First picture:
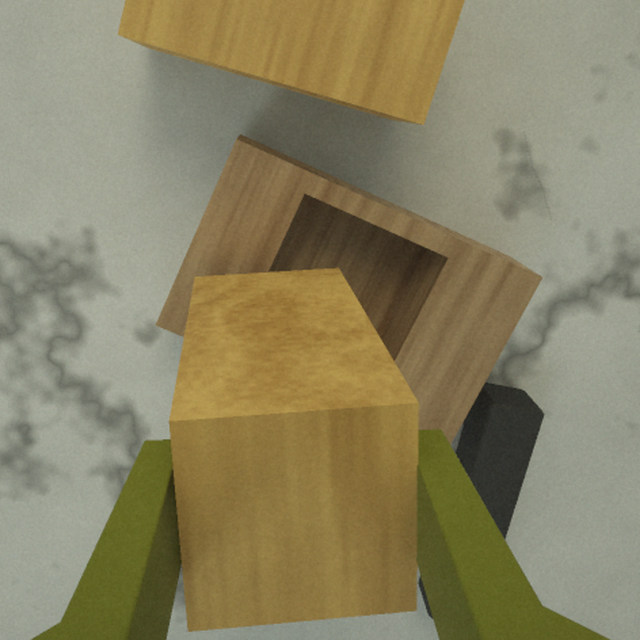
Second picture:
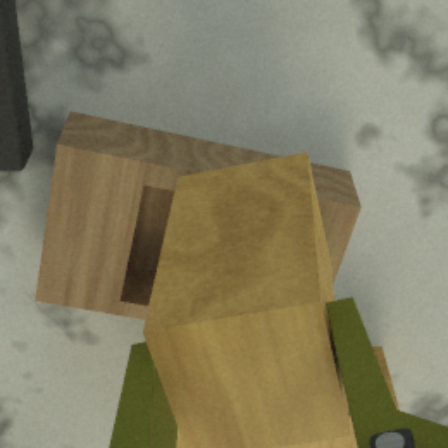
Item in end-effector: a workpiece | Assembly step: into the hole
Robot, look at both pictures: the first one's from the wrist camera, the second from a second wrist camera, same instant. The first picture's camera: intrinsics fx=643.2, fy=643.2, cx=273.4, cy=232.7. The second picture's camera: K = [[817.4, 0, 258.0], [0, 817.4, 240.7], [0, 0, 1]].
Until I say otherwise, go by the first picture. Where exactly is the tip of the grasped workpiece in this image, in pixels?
x=270, y=339

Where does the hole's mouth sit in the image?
x=342, y=296

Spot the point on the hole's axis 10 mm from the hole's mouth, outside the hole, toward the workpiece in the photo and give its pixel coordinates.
x=347, y=308

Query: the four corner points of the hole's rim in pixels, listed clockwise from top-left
x=304, y=193, x=448, y=257, x=378, y=392, x=239, y=333

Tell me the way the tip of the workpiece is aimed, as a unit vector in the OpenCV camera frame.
[-0.07, -0.23, 0.97]

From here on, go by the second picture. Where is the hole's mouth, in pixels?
x=199, y=258

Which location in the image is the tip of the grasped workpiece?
x=256, y=221

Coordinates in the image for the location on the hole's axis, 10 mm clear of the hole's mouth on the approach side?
x=199, y=277

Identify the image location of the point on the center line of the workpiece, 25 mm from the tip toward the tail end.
x=254, y=270

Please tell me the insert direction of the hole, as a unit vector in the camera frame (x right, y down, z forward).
[-0.04, -0.52, 0.85]

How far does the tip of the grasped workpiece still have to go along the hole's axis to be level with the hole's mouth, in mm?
2.8 mm

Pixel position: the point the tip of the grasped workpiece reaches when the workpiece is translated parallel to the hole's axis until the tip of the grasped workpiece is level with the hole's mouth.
x=256, y=216

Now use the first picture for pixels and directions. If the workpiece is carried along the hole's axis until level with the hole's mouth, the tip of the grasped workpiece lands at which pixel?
x=270, y=335

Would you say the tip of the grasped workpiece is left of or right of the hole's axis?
left

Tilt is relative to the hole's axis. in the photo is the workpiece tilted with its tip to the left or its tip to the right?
left

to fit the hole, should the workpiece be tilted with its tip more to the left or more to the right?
right

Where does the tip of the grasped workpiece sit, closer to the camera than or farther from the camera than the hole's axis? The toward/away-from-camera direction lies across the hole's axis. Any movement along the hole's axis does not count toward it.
farther

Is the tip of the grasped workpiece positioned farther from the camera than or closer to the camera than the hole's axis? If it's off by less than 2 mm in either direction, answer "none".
farther

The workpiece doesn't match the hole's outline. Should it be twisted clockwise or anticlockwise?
clockwise

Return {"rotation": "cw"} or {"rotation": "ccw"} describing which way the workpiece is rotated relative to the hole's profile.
{"rotation": "ccw"}

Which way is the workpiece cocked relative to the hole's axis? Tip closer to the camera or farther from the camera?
closer

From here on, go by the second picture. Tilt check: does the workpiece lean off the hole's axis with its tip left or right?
right

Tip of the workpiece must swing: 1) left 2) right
1

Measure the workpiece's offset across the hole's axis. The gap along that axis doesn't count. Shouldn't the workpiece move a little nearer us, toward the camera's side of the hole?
No
